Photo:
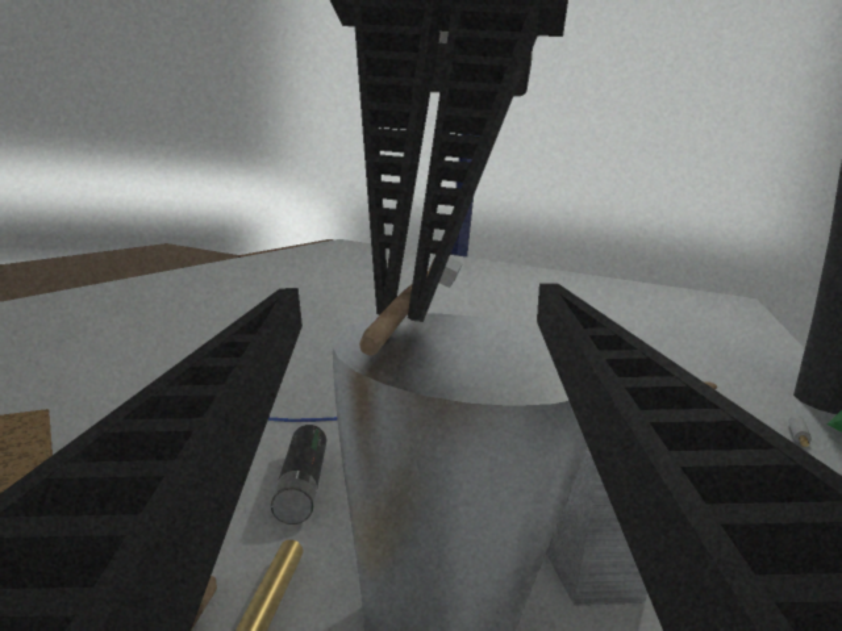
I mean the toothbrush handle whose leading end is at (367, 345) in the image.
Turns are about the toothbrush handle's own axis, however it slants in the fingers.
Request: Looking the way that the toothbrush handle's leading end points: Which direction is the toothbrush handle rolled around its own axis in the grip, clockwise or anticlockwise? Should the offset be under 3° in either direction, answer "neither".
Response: Anticlockwise

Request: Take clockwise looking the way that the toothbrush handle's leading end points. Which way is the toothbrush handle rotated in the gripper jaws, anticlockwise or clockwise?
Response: Anticlockwise

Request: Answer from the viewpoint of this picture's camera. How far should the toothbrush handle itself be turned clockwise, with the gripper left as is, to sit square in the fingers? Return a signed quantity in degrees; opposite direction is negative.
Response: -18
